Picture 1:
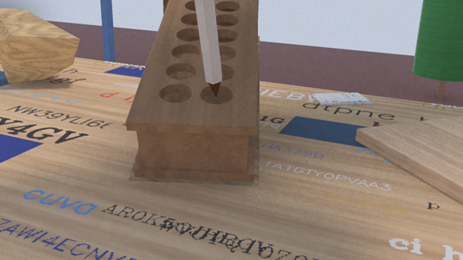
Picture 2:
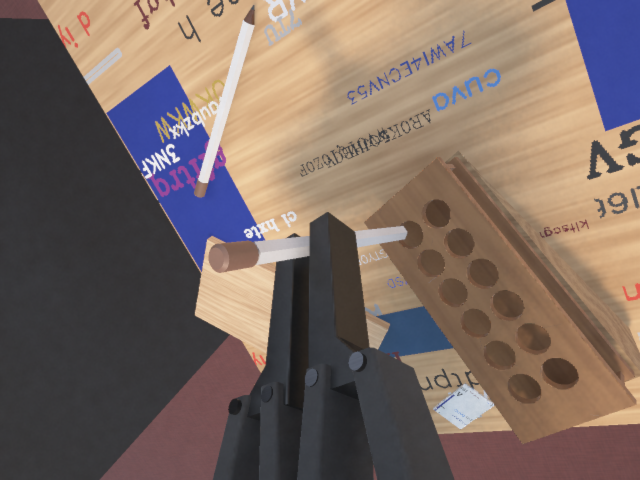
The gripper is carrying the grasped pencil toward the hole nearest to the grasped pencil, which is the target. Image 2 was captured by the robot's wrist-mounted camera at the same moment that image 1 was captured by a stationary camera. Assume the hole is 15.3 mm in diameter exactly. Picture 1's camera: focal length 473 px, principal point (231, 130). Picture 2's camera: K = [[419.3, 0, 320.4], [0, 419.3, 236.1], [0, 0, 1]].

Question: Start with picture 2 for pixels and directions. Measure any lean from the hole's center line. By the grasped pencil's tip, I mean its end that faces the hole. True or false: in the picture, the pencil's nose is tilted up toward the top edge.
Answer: False

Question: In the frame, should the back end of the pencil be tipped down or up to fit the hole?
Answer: down

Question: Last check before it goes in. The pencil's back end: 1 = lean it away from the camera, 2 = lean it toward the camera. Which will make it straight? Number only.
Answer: 1

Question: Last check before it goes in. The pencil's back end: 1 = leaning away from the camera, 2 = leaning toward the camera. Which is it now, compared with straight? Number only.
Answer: 2

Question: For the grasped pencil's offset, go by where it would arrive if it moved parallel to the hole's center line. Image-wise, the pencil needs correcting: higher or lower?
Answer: Lower

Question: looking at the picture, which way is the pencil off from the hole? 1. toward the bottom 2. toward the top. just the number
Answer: 2
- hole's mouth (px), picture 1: (216, 94)
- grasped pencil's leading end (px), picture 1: (216, 96)
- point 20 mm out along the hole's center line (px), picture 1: (216, 56)
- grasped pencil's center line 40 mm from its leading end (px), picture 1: (206, 18)
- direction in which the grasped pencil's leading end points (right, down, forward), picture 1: [0.08, 0.74, 0.67]
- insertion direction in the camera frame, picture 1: [-0.01, 0.77, 0.63]
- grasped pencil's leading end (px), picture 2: (407, 231)
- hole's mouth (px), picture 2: (409, 234)
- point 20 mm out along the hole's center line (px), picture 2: (393, 240)
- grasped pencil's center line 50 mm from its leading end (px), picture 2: (365, 237)
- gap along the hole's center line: 0 mm
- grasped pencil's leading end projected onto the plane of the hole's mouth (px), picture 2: (407, 231)
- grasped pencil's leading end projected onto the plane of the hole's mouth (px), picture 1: (216, 96)

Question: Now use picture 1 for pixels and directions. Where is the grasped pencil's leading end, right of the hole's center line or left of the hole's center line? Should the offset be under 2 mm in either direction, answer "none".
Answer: none

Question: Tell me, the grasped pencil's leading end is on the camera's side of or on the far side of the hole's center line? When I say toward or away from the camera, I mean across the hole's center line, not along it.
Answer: camera's side

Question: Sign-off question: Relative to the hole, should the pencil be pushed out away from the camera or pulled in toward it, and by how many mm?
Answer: Out away from the camera, 2 mm
